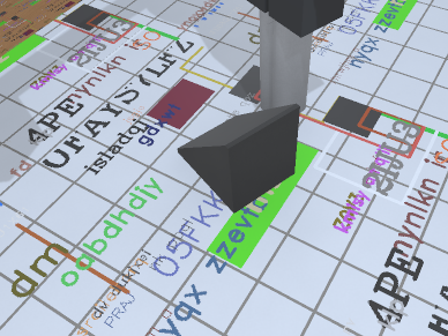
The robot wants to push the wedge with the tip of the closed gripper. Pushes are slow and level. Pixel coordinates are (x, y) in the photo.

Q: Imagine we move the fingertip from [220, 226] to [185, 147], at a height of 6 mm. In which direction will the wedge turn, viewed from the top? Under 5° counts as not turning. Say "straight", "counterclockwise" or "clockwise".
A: clockwise
